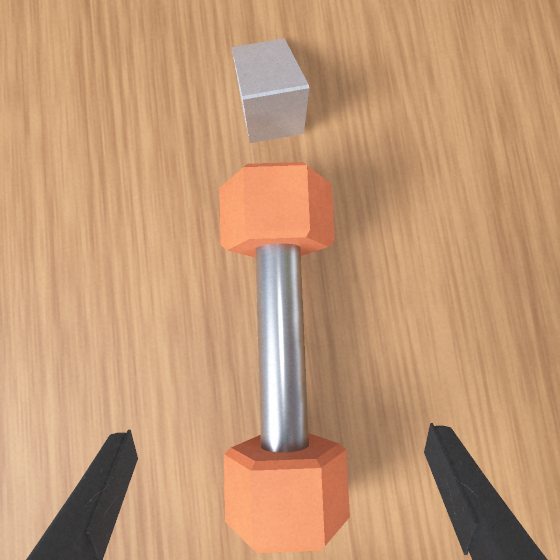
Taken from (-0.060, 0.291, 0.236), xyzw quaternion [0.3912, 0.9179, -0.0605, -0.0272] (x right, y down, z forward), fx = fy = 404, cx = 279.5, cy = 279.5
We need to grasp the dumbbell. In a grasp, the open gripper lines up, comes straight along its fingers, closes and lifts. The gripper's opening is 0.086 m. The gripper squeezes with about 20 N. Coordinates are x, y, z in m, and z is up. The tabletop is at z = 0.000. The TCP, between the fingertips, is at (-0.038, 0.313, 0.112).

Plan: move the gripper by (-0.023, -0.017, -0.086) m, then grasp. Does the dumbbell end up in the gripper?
Yes

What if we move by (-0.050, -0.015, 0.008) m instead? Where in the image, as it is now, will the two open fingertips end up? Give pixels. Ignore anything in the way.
(214, 282) and (509, 277)

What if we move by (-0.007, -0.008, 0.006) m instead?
(126, 409) and (430, 402)

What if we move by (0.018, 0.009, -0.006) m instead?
(116, 505) and (401, 499)
